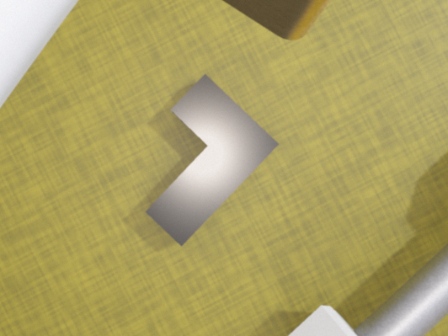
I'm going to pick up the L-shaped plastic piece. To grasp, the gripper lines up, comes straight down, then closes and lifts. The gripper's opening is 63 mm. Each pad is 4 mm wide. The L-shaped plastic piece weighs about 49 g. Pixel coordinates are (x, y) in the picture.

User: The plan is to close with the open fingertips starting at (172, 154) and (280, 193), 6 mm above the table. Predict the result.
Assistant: It's held firmly, and lifts cleanly.
